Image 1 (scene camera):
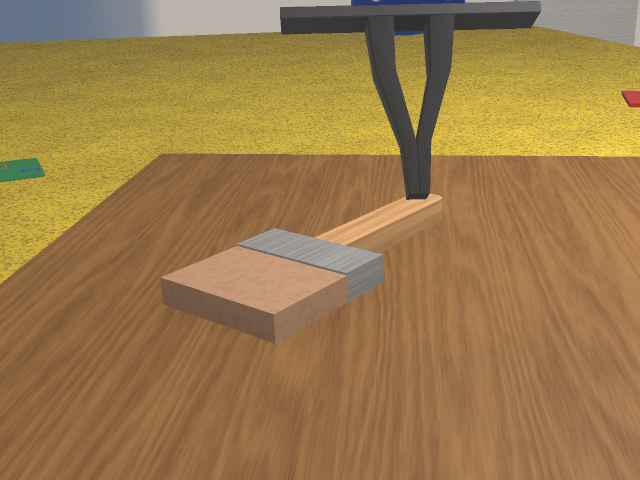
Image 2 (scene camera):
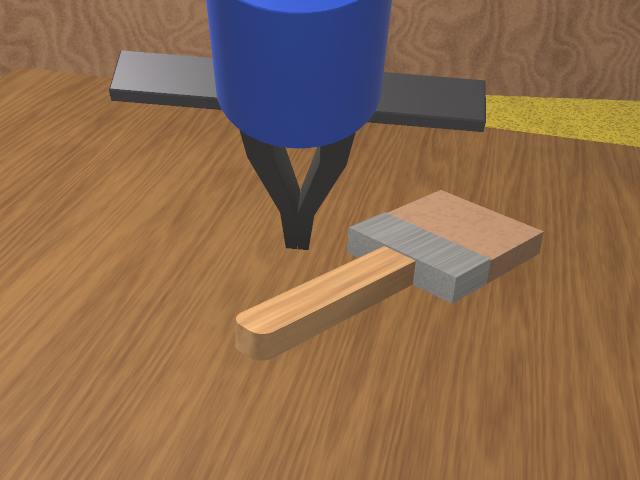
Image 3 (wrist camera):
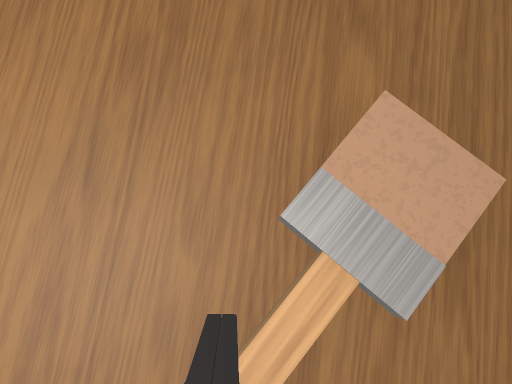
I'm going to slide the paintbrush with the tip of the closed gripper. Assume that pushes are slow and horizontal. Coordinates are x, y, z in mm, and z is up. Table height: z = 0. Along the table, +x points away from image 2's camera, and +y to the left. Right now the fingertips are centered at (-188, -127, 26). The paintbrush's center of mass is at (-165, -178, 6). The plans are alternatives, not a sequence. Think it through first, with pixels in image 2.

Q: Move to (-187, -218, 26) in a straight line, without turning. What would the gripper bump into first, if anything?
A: Path of the gripper's tip: (298, 236) to (515, 247)
Height above the table: 26 mm to 26 mm
Nothing is in the way.
Answer: Nothing

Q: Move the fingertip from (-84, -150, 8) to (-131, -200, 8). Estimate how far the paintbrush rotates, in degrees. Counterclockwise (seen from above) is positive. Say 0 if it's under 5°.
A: Center of mass: (410, 258)
Path: (344, 180) to (449, 225)
Looking along the push, its line passes 39 mm left of the center of mass.
Pushing on the left turns it clockwise.
Answer: -17

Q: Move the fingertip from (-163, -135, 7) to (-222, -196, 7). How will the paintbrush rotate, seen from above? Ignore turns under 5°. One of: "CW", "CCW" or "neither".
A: Center of mass: (410, 258)
Path: (315, 250) to (469, 328)
Looking along the push, its line passes 28 mm right of the center of mass.
Pushing on the right turns it counterclockwise.
Answer: CCW
